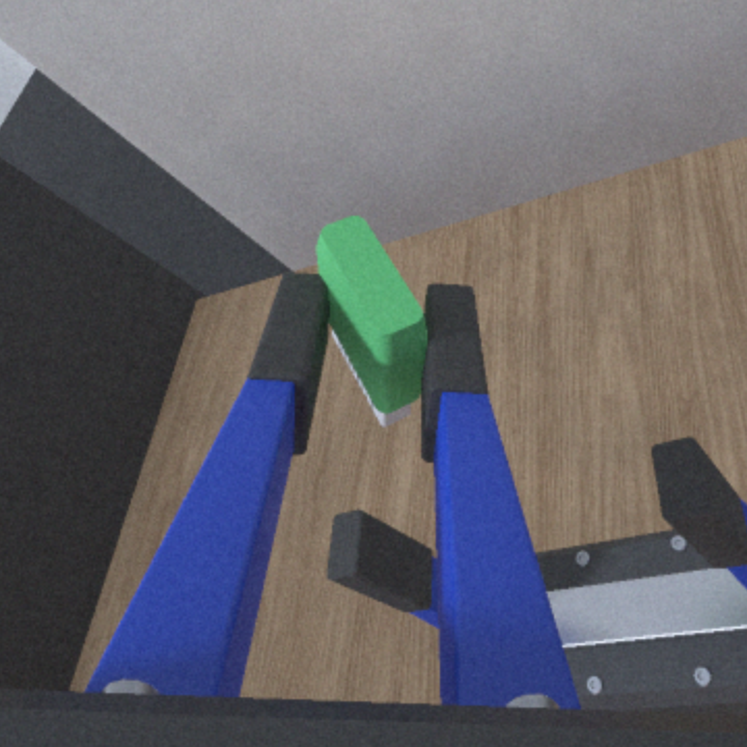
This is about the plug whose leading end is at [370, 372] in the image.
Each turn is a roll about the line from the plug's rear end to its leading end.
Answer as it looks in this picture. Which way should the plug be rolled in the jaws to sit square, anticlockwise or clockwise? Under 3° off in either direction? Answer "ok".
Clockwise
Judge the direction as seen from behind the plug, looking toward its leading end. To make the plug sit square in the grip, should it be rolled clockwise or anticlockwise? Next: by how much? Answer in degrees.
31° clockwise
